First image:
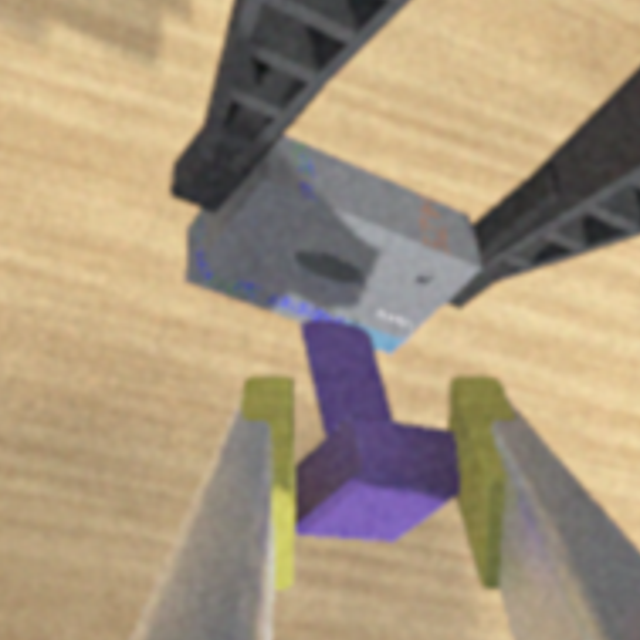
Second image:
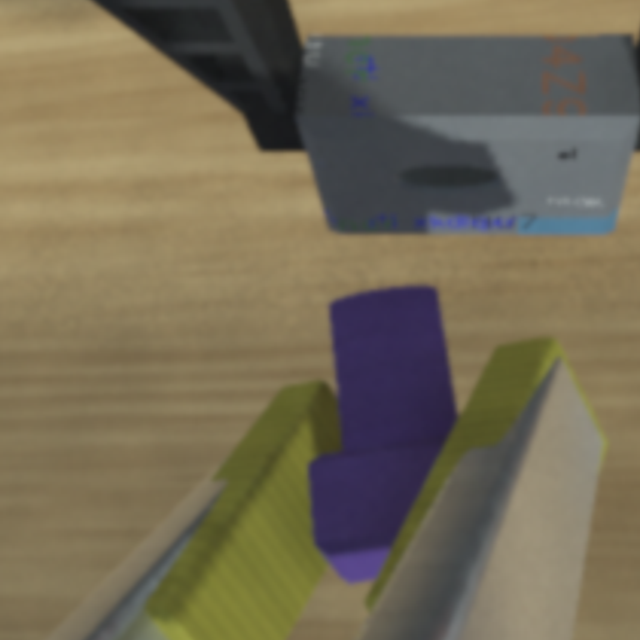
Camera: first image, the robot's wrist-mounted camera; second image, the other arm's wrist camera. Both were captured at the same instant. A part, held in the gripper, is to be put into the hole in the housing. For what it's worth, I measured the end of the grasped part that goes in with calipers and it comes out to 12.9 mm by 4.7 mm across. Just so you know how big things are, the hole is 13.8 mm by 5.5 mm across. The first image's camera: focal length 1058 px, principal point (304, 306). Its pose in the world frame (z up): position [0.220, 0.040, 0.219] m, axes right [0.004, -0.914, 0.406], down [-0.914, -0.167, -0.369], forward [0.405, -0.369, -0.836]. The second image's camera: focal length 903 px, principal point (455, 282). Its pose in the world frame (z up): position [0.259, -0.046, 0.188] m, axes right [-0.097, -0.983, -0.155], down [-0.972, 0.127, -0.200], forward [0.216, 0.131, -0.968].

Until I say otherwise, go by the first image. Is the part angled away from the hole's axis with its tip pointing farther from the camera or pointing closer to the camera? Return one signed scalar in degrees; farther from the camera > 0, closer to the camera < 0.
-7
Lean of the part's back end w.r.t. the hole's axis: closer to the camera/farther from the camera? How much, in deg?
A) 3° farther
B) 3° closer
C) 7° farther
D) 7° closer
C
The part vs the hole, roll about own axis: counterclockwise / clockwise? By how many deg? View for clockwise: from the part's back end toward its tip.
0°
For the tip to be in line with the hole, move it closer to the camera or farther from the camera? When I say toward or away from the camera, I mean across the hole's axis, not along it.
Farther
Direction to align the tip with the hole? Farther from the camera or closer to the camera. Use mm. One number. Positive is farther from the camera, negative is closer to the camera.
12
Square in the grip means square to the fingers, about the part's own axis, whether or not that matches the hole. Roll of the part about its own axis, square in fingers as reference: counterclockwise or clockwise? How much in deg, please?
32° clockwise
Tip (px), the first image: (335, 330)
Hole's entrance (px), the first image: (329, 270)
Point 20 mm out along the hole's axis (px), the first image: (337, 361)
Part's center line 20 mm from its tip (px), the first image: (365, 447)
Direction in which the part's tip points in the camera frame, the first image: [-0.19, -0.81, 0.56]
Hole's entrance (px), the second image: (447, 179)
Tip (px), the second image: (383, 297)
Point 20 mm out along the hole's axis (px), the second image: (444, 309)
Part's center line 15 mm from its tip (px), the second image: (399, 418)
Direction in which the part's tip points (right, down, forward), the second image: [-0.15, -0.88, 0.46]
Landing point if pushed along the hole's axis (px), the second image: (393, 137)
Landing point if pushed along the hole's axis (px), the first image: (326, 222)
